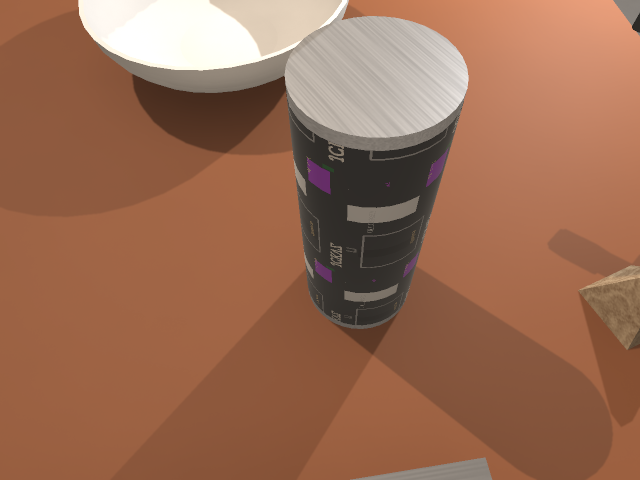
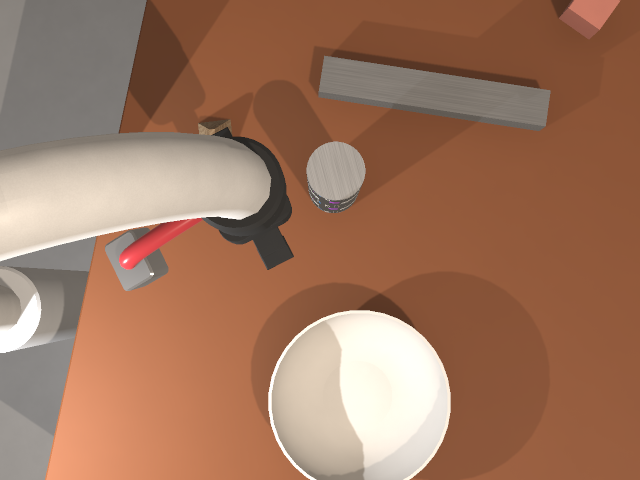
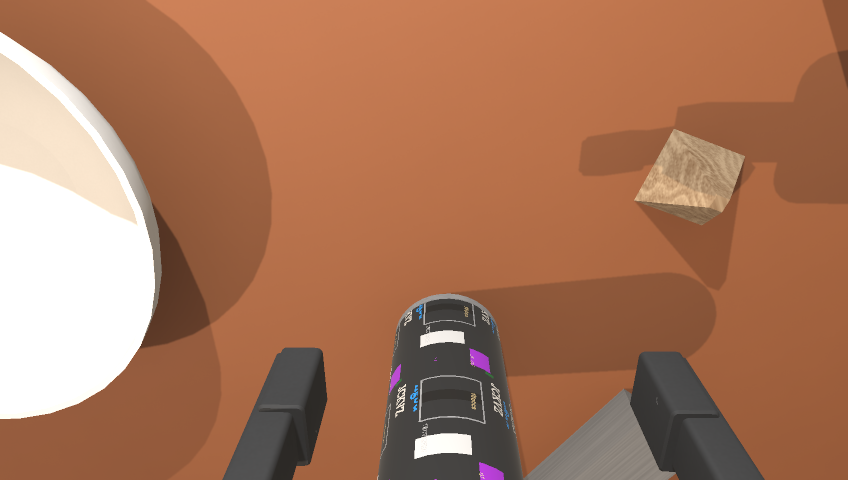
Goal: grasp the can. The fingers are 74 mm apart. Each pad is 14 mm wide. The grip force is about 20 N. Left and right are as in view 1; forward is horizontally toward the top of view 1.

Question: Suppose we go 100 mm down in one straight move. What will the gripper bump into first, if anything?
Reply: Nothing
